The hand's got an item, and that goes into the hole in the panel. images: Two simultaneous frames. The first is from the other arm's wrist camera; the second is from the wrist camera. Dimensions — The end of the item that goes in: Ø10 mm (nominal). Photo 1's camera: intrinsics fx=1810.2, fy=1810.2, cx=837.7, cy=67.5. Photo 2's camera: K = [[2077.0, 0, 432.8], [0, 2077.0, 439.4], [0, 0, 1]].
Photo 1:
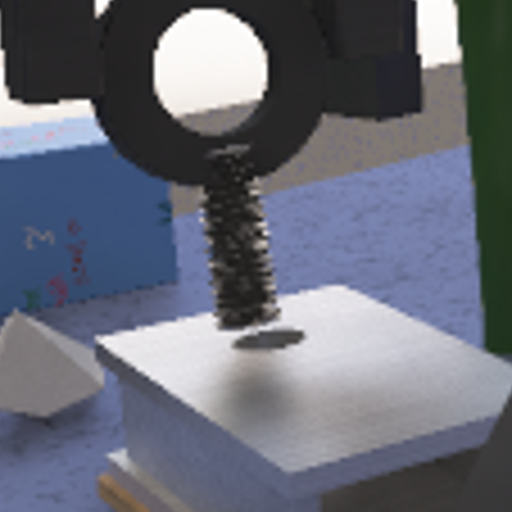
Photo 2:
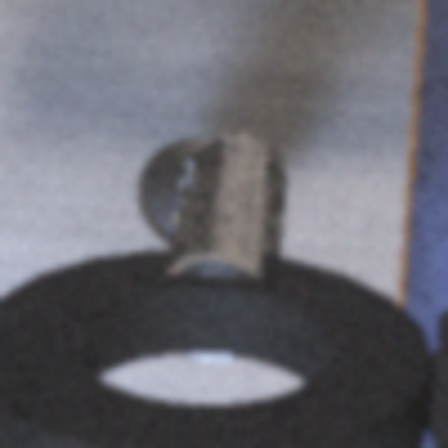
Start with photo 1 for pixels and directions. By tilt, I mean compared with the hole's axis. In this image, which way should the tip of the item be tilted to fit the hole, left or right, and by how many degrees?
Left, 3 degrees
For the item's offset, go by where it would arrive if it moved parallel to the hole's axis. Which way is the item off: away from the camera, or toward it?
toward
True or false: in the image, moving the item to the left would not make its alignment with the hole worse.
False
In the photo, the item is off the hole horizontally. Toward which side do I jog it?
The right side
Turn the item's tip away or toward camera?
away
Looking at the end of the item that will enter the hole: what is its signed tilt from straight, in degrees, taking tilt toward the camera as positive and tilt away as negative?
7°
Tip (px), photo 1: [249, 324]
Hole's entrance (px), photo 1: [269, 340]
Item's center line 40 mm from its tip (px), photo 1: [210, 61]
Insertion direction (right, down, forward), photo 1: [0.04, 0.99, 0.17]
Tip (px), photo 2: [235, 182]
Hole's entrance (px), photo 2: [195, 195]
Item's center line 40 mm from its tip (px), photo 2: [202, 387]
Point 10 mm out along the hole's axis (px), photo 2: [186, 225]
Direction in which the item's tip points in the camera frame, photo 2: [-0.02, -0.49, 0.87]
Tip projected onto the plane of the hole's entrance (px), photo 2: [237, 171]
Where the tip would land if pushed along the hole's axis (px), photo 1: [251, 349]
